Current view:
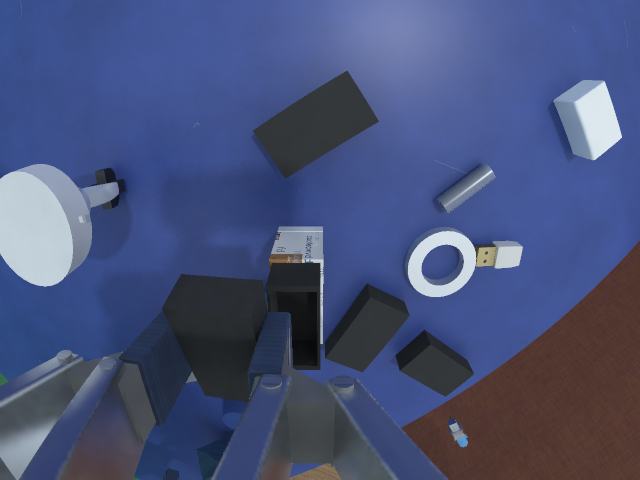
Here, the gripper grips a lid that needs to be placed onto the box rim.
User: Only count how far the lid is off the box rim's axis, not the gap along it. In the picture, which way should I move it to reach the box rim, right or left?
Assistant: right
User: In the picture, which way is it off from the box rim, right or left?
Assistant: left
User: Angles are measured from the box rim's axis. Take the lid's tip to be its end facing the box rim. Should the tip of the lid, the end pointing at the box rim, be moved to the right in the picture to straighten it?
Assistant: No
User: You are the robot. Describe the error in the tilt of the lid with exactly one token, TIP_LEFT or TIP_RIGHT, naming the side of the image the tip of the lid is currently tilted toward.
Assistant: TIP_RIGHT
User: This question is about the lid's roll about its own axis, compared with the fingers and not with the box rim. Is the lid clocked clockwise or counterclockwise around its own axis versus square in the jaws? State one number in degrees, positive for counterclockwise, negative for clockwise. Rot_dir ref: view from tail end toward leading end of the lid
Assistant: 1
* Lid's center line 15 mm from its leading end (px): (223, 364)
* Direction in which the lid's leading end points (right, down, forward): [0.08, -0.57, 0.82]
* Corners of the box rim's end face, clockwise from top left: (265, 285), (320, 285), (320, 369), (274, 369)
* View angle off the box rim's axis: 38 deg
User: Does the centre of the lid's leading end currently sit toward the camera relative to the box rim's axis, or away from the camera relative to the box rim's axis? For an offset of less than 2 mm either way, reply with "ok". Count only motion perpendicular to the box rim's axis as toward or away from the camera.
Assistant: Toward
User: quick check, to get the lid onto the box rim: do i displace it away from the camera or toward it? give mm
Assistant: away from the camera, 6.8 mm
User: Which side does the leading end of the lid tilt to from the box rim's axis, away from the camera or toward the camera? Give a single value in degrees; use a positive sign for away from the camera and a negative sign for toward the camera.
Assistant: -13
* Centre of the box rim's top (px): (295, 331)
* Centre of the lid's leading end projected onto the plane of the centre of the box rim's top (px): (242, 306)
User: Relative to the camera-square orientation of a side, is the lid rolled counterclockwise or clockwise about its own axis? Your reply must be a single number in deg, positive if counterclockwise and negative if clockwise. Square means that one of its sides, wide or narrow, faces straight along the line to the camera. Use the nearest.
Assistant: 22
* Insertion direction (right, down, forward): [0.00, -0.38, 0.92]
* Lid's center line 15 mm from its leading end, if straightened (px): (225, 358)
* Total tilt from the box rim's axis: 13 deg
